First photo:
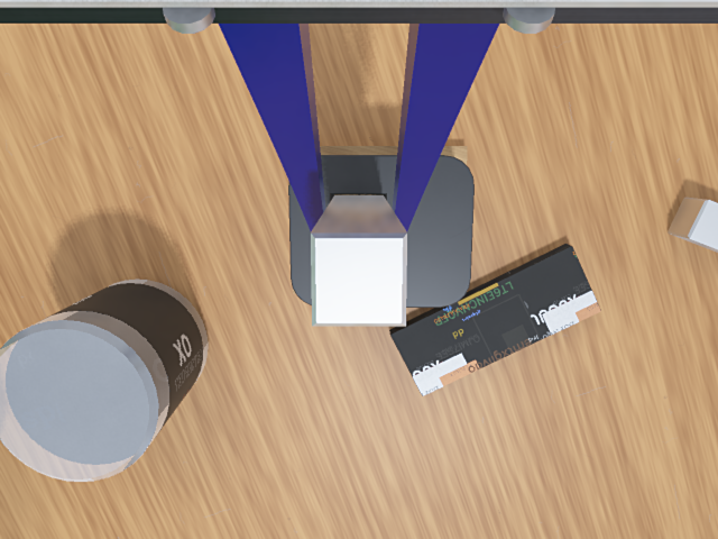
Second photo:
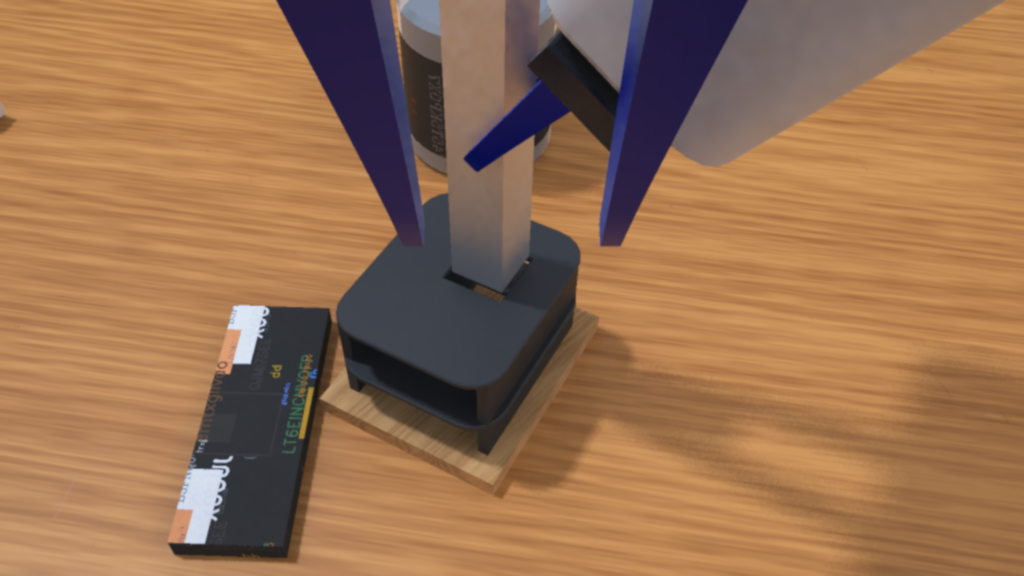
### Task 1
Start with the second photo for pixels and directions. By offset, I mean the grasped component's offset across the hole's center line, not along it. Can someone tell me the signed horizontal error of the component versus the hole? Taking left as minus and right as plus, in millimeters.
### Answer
+1 mm

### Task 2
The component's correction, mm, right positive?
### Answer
-1 mm
